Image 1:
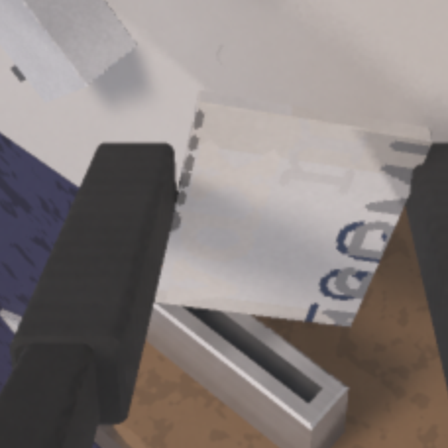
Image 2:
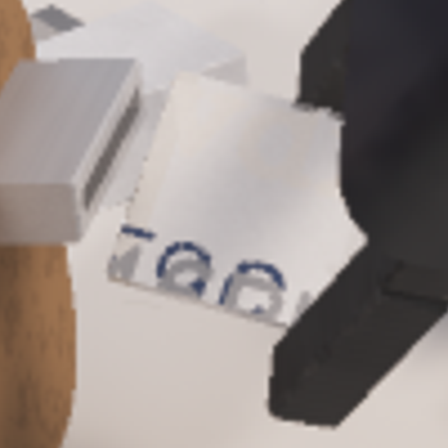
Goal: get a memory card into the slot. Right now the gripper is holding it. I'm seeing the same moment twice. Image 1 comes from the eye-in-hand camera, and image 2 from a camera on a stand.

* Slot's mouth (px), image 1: [238, 336]
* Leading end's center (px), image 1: [254, 308]
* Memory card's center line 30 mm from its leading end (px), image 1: [312, 129]
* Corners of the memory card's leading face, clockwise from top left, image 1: [156, 289], [348, 314], [349, 327], [154, 303]
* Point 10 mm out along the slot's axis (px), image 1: [234, 295]
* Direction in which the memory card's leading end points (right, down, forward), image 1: [-0.22, 0.67, 0.71]
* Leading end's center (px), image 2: [142, 174]
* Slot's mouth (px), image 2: [112, 148]
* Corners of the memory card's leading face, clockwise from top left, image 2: [176, 69], [178, 76], [107, 280], [104, 273]
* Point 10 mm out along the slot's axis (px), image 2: [202, 147]
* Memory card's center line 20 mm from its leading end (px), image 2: [319, 222]
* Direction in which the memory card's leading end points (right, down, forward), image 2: [-0.95, -0.23, 0.20]
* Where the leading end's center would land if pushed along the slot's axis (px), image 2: [115, 174]
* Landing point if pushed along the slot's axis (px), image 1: [254, 320]

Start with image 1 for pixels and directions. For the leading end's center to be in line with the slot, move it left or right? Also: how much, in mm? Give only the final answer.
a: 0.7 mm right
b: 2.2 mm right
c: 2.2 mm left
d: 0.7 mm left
c

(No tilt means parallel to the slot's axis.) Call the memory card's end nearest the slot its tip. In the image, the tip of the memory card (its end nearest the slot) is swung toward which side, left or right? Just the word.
left

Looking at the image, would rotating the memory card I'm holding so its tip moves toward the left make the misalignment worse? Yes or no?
Yes

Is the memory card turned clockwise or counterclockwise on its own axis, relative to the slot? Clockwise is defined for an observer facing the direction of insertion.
Counterclockwise

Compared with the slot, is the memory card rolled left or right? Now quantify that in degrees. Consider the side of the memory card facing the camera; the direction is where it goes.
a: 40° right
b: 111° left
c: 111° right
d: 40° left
a

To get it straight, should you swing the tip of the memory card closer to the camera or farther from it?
farther

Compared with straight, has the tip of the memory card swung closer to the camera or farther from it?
closer

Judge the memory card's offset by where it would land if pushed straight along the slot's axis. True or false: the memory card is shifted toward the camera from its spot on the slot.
False
